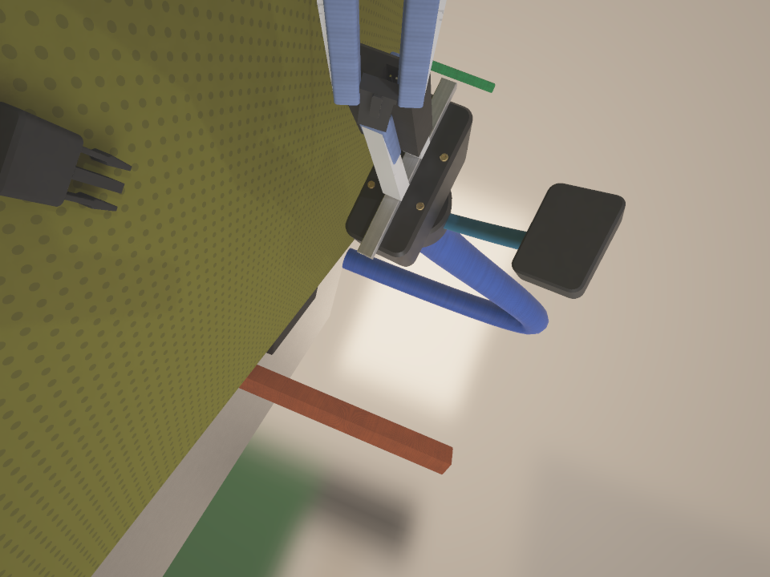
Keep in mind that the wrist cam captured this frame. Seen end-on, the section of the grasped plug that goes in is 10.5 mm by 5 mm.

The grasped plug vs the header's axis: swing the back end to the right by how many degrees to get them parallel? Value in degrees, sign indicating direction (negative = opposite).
-18
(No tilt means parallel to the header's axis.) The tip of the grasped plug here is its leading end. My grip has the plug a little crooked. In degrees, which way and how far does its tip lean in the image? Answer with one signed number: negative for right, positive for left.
18°
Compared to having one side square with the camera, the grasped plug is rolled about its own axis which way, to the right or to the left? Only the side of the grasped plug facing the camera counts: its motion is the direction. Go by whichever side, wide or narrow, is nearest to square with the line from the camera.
left
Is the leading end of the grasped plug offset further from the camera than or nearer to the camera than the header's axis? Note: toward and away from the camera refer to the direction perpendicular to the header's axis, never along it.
nearer
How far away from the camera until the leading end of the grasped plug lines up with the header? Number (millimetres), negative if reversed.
15
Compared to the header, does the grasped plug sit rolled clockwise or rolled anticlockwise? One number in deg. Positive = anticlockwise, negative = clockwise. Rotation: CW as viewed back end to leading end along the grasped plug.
13
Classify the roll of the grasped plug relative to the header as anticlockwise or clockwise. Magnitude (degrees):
13° anticlockwise
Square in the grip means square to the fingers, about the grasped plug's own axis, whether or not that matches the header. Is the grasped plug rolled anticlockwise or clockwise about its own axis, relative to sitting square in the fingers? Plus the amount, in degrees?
12° clockwise
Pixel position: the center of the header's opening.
(396, 75)
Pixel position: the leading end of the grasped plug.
(373, 122)
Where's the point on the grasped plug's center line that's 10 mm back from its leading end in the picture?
(376, 103)
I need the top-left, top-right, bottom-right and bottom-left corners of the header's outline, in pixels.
(386, 63), (413, 73), (406, 87), (379, 77)
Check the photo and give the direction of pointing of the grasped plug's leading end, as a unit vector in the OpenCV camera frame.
[-0.15, 0.11, 0.98]
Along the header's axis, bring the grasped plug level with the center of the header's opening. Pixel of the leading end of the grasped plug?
(374, 124)
